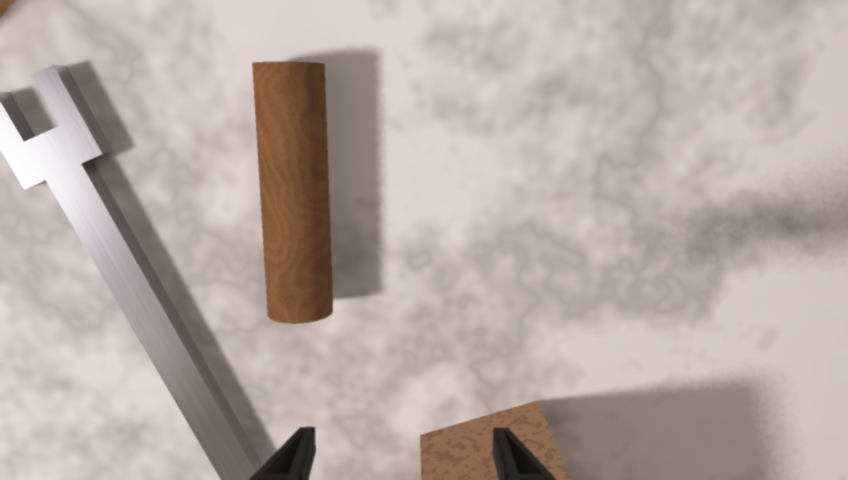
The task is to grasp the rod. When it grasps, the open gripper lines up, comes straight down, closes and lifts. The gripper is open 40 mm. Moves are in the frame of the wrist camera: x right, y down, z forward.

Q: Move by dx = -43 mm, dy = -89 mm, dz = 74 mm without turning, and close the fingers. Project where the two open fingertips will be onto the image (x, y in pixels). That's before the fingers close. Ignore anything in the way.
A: (231, 112) and (346, 114)

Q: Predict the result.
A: It's held firmly, and lifts cleanly.

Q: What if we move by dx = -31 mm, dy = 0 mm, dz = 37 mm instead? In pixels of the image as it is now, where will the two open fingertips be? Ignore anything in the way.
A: (231, 396) and (371, 397)
